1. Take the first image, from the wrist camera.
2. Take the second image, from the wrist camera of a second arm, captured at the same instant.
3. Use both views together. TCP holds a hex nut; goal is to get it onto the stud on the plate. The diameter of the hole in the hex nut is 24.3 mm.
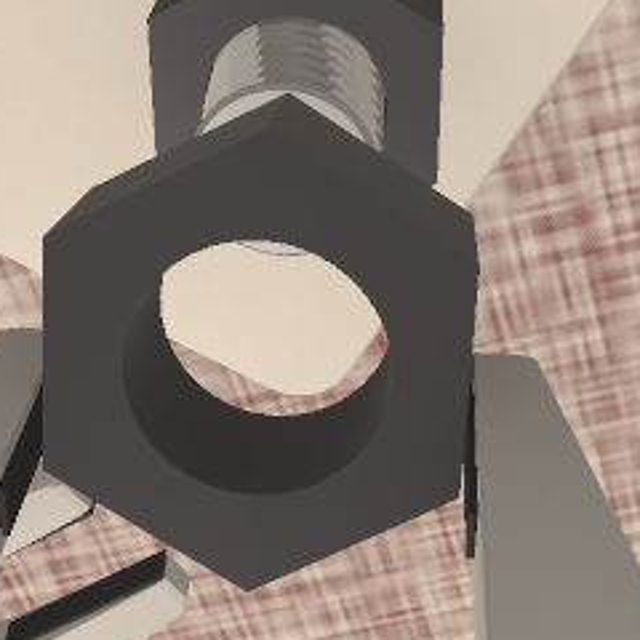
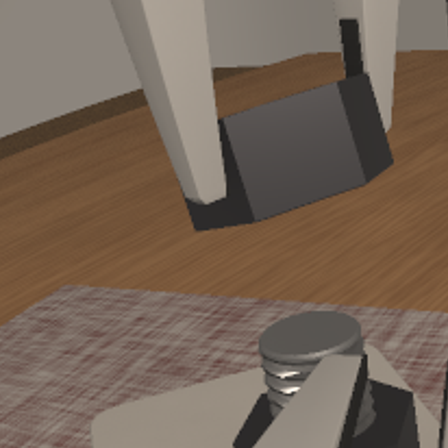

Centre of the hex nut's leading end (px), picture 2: [296, 196]
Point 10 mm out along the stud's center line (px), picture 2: [302, 290]

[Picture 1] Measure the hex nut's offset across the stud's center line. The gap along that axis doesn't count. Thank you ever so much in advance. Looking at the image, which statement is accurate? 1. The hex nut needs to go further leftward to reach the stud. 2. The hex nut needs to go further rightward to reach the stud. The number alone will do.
1

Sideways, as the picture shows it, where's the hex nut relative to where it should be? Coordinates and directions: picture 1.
Too far right

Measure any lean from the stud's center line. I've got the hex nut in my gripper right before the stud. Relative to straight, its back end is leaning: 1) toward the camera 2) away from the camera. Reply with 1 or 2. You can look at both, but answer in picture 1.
1

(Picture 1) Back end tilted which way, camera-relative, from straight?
Toward the camera.
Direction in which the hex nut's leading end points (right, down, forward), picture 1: [-0.01, -0.29, 0.96]
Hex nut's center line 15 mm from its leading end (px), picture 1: [263, 352]
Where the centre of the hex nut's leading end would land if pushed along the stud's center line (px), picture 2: [316, 328]
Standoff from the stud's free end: 31 mm
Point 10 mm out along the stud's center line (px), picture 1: [276, 211]
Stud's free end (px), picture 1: [283, 174]
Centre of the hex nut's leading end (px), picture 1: [278, 305]
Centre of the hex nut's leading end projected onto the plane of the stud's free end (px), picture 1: [299, 178]
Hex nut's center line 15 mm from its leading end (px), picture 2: [274, 128]
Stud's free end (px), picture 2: [309, 331]
